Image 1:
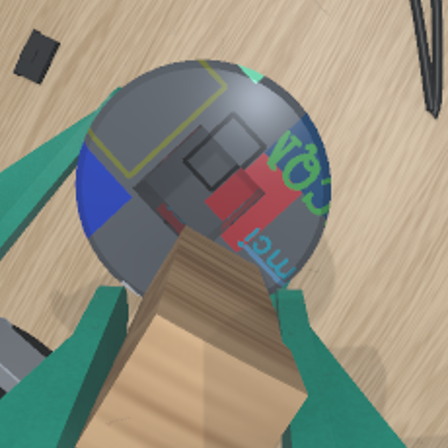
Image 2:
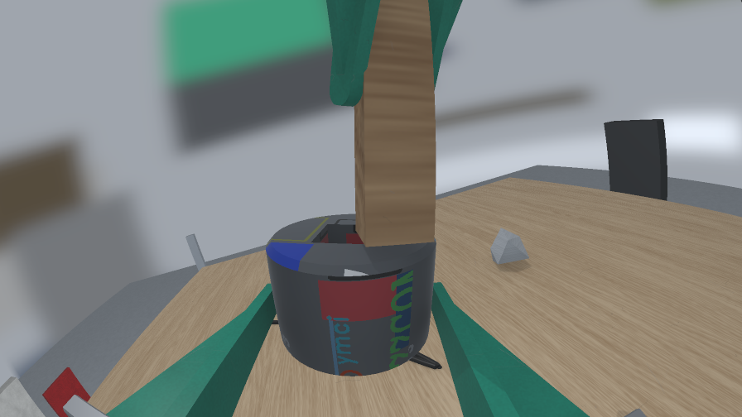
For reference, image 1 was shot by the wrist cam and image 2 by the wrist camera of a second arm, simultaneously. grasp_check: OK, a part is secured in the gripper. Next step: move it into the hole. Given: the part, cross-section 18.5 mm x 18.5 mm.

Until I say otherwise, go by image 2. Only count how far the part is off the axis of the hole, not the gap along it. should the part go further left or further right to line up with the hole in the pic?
further left
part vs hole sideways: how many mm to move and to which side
13.4 mm, left
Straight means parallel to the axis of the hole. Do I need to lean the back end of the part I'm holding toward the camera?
Yes.
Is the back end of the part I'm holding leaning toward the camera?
No.
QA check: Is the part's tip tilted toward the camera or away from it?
The tip is tilted 4° toward the camera.
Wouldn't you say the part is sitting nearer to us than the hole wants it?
Yes
